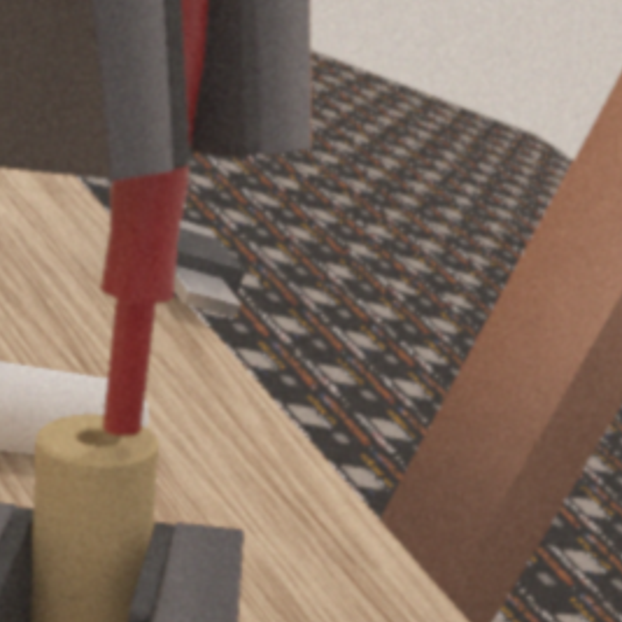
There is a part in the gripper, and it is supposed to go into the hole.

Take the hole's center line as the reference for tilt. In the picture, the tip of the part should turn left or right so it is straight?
right
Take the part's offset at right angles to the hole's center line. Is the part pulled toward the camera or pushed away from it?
pulled
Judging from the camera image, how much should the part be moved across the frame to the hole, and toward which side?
2.4 mm toward the left
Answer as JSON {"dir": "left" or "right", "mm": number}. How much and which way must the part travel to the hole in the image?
{"dir": "left", "mm": 2.4}
